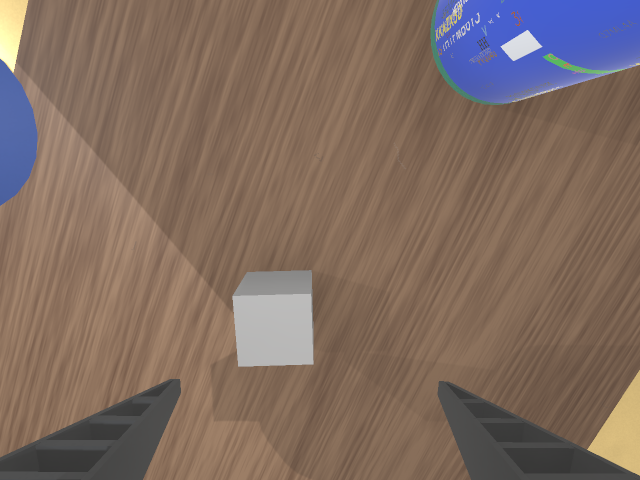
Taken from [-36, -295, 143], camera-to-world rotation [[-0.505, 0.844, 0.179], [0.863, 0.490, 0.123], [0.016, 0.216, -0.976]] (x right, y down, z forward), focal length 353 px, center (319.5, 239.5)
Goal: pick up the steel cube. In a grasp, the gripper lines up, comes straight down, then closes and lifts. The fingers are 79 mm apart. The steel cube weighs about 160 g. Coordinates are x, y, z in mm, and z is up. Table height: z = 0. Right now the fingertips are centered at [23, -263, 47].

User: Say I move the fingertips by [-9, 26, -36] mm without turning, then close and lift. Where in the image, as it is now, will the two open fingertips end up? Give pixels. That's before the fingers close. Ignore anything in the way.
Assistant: [281, 343] and [472, 345]

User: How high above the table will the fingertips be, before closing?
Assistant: 10 mm

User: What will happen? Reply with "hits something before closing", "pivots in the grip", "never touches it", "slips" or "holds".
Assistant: hits something before closing

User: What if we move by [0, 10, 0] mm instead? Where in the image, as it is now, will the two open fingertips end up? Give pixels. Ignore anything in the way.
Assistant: [211, 400] and [465, 402]

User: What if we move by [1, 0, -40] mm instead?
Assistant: [214, 328] and [403, 330]
